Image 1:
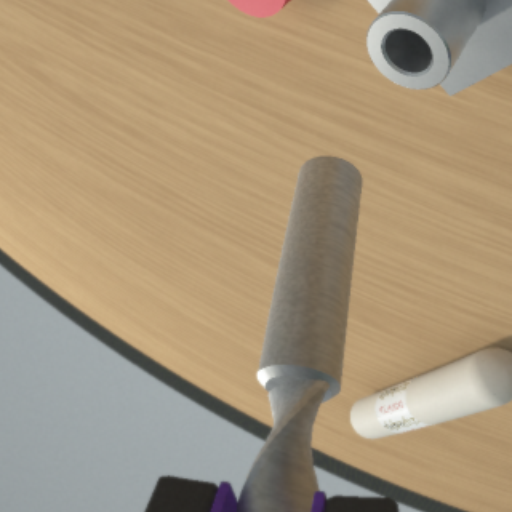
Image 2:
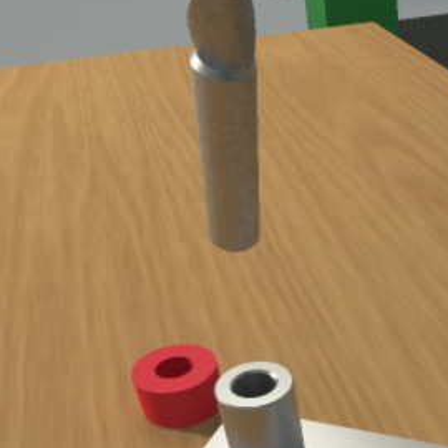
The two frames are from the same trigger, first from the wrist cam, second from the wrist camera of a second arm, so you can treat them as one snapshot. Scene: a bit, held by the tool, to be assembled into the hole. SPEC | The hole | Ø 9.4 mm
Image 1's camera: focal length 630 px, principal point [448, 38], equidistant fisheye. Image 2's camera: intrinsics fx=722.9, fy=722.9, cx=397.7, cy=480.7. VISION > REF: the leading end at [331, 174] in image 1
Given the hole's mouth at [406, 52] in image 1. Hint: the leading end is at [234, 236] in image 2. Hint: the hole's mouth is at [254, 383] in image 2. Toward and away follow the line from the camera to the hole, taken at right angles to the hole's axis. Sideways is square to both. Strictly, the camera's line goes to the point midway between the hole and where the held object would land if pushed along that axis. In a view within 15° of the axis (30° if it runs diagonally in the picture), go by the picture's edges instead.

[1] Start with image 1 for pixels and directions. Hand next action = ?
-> Swing the bit's rear end 18 degrees left and 11 degrees farther from the camera, pivoting on its leading end. Move the bit 0.0016 m left and 0.0024 m farther from the camera. Then guide it straight in.

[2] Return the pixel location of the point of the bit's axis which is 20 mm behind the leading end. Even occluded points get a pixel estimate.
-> [312, 290]

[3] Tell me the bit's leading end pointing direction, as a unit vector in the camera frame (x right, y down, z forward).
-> [-0.02, -0.54, 0.84]

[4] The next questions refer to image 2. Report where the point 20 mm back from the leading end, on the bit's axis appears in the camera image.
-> [228, 139]

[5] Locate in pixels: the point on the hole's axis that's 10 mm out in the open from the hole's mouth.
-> [245, 343]

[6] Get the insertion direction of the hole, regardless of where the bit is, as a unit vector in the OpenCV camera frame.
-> [0.03, 0.72, 0.69]

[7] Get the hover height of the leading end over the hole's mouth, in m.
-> 0.0335

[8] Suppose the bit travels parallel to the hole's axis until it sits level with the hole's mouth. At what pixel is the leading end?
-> [264, 387]

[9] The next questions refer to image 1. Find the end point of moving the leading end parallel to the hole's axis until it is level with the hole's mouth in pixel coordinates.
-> [419, 50]
